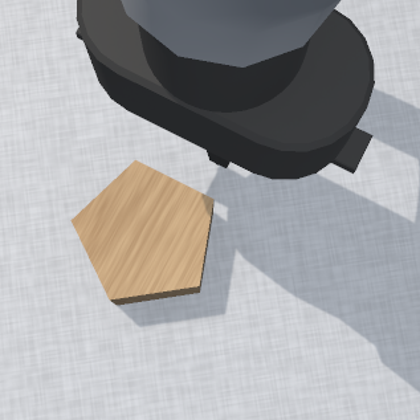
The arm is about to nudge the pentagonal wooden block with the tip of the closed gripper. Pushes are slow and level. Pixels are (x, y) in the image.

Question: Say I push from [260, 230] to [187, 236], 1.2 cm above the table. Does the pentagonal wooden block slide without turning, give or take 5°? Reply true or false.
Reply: true
